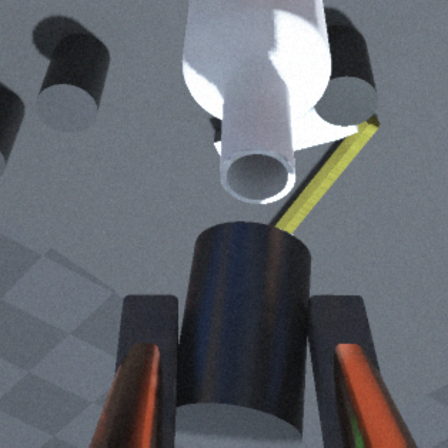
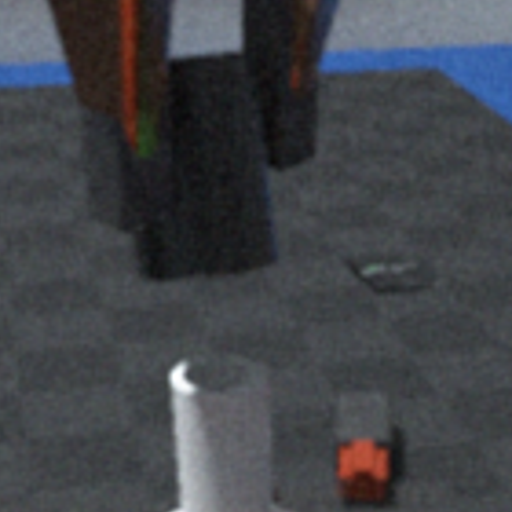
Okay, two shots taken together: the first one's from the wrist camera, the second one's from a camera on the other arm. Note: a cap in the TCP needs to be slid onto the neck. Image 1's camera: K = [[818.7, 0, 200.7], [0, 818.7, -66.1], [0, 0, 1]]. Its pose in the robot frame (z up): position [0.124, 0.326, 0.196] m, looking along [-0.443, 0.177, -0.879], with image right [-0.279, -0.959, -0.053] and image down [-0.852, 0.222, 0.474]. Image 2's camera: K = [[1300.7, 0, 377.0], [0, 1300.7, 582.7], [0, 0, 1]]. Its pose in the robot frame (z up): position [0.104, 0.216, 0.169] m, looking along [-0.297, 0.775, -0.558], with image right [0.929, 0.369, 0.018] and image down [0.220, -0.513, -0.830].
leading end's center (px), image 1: (252, 251)
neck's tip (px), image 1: (257, 177)
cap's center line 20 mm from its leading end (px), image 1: (237, 398)
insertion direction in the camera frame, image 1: [0.05, -0.47, 0.88]
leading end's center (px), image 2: (208, 268)
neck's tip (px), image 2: (220, 373)
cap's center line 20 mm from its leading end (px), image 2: (182, 93)
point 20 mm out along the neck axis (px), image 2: (211, 216)
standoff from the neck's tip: 13.1 mm
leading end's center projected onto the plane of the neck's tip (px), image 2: (214, 368)
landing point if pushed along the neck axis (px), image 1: (252, 185)

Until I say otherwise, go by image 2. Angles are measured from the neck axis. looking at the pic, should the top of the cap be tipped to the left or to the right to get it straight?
right

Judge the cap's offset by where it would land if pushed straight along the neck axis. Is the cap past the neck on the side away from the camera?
Yes

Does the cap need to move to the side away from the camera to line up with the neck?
No

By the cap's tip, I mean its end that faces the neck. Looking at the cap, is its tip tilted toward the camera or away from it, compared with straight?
toward

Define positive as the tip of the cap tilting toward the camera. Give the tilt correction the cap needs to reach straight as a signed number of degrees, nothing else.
-13.3

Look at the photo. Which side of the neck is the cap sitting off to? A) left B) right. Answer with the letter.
A

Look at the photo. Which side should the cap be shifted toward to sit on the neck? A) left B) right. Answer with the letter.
B

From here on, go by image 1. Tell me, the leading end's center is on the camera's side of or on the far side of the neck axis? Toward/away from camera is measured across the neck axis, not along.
far side

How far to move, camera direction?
1.7 mm toward the camera.

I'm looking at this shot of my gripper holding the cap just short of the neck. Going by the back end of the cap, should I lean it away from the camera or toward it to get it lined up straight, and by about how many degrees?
Toward the camera, 13.0°

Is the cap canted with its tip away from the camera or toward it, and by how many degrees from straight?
Tip toward the camera, 13.0°
